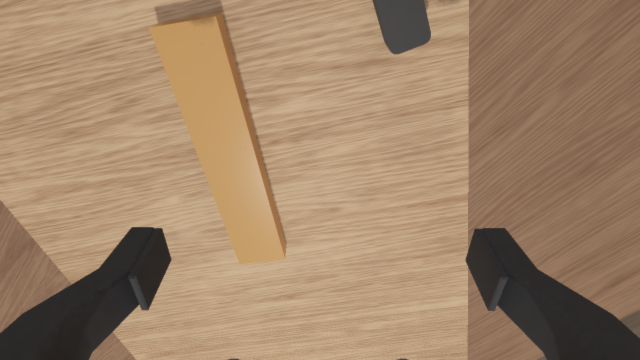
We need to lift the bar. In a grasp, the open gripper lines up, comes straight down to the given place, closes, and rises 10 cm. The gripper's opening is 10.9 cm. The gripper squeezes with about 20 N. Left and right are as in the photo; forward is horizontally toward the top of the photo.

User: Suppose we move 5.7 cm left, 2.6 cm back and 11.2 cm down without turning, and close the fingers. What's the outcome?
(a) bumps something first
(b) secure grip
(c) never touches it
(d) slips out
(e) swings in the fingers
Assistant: b

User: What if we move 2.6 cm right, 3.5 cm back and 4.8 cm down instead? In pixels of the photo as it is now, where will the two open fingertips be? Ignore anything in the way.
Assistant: [264, 229] and [473, 229]

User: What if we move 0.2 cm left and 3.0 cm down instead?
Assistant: [187, 195] and [441, 195]

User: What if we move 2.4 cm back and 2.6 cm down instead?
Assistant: [199, 244] and [438, 245]

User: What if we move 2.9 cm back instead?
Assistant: [183, 297] and [453, 298]

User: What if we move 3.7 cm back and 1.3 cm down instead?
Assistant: [196, 285] and [440, 285]

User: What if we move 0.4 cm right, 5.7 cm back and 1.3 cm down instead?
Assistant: [213, 314] and [442, 315]
